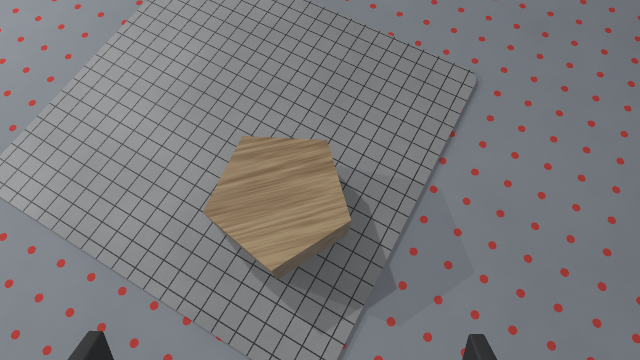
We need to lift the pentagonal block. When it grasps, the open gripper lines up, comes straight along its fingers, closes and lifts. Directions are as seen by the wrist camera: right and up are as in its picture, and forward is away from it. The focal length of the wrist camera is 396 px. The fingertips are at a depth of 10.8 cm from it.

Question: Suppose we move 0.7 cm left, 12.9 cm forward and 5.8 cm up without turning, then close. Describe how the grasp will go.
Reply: It's held firmly, and lifts cleanly.

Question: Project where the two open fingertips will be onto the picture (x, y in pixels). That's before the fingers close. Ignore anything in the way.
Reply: [213, 161] and [374, 161]

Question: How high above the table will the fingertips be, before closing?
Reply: 2.2 cm

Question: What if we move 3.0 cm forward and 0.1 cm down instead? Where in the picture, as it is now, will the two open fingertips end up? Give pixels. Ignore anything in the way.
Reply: [155, 317] and [432, 319]

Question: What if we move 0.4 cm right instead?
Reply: [124, 350] and [477, 353]

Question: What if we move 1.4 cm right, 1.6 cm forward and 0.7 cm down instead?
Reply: [181, 352] and [490, 355]

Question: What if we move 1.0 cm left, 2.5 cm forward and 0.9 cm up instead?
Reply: [120, 291] and [407, 293]
